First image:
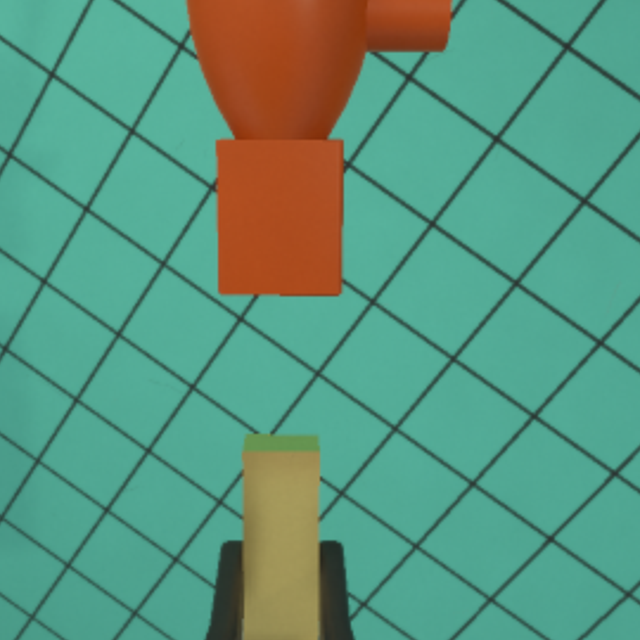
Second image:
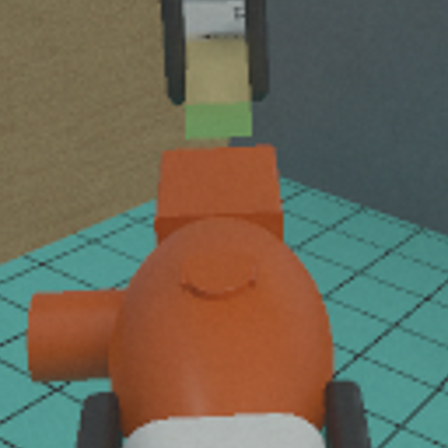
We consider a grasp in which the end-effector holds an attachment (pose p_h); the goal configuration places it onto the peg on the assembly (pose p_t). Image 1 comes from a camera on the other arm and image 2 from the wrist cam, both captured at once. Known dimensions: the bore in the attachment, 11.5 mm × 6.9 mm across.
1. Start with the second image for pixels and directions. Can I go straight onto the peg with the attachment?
Yes. It's lined up and straight, so push it straight on.
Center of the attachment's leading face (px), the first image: (281, 286)
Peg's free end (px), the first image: (281, 442)
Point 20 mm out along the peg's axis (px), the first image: (281, 305)
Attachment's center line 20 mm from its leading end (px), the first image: (281, 138)
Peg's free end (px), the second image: (218, 120)
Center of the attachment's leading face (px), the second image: (219, 183)
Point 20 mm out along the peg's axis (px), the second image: (219, 175)
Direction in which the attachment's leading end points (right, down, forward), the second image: [-0.05, -0.29, 0.96]
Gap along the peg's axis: 2.3 cm
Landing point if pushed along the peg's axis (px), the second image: (218, 120)
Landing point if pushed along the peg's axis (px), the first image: (281, 442)
